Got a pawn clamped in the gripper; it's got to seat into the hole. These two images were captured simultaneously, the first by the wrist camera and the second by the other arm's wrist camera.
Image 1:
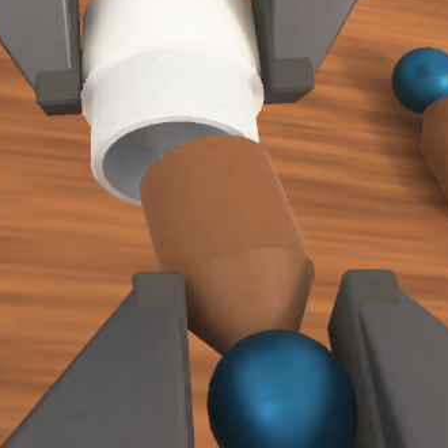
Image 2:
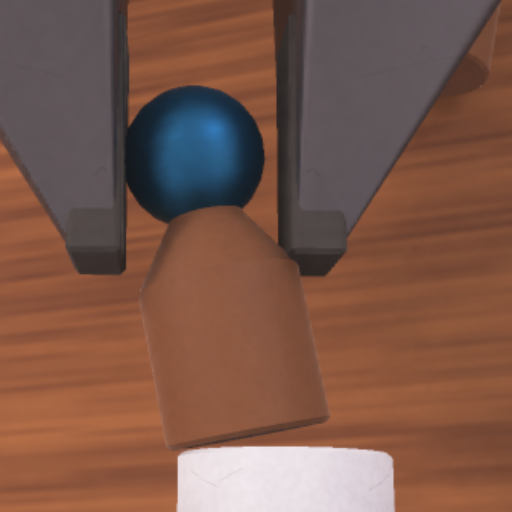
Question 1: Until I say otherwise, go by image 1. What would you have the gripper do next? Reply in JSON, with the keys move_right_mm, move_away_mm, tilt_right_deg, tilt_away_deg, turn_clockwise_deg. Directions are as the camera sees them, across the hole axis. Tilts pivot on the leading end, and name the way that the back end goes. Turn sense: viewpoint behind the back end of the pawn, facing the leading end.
{"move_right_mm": -3.5, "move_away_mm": -0.2, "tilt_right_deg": -11, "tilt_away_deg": 2, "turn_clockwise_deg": 0}
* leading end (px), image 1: (204, 176)
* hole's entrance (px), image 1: (175, 165)
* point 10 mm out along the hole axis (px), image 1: (179, 236)
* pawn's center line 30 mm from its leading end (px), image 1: (282, 411)
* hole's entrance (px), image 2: (283, 454)
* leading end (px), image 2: (248, 436)
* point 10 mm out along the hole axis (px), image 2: (282, 355)
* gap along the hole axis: 2 mm
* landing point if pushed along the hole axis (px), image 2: (248, 453)
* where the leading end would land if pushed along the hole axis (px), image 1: (203, 165)
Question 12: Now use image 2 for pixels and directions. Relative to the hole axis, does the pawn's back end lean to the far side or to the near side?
near side
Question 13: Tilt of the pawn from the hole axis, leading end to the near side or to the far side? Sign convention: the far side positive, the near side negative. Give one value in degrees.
4
